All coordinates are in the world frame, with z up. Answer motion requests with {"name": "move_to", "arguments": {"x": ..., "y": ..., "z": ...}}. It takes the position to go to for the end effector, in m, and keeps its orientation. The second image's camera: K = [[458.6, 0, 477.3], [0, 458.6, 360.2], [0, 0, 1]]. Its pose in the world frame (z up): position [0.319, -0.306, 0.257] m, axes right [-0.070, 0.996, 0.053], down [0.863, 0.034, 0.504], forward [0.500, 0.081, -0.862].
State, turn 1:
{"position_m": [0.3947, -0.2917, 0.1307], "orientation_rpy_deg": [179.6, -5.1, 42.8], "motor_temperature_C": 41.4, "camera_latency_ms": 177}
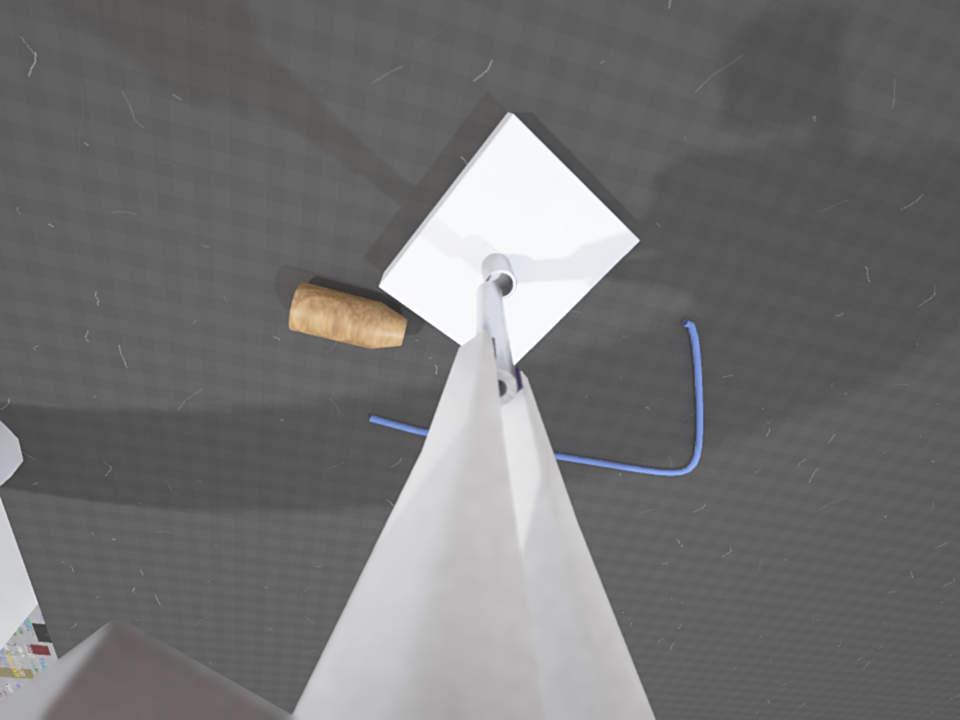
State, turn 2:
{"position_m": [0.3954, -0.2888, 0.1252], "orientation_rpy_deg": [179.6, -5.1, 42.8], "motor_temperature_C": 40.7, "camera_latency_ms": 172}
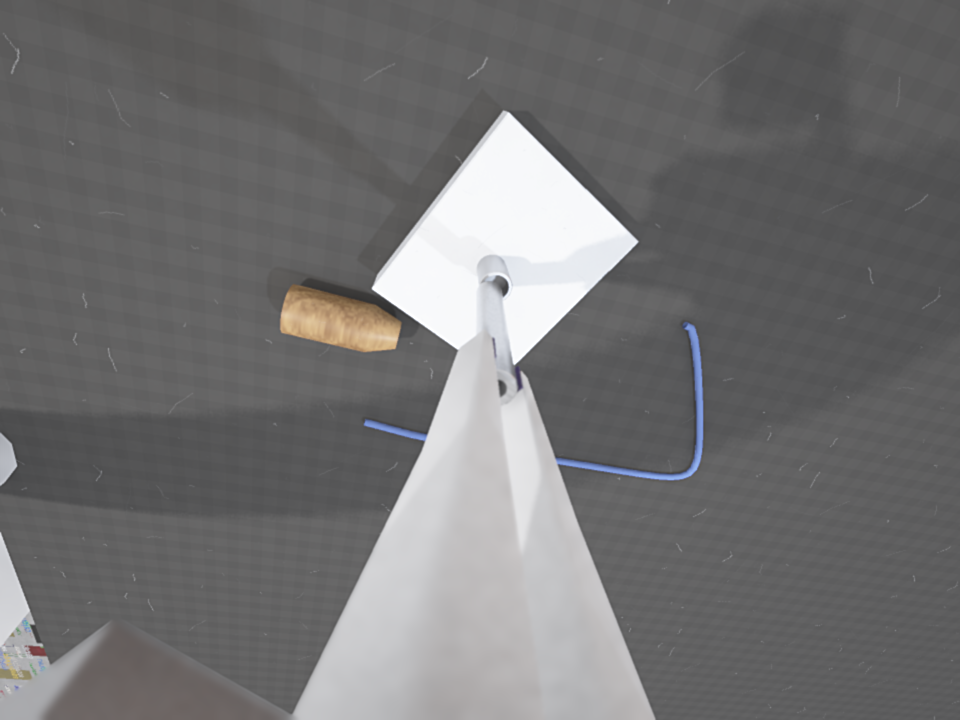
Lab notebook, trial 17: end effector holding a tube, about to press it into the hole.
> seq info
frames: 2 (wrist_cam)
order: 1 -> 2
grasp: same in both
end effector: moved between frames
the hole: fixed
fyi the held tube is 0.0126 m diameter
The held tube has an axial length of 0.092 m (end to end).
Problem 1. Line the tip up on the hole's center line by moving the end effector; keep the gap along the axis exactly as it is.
{"name": "move_to", "arguments": {"x": 0.3928, "y": -0.2856, "z": 0.1252}}
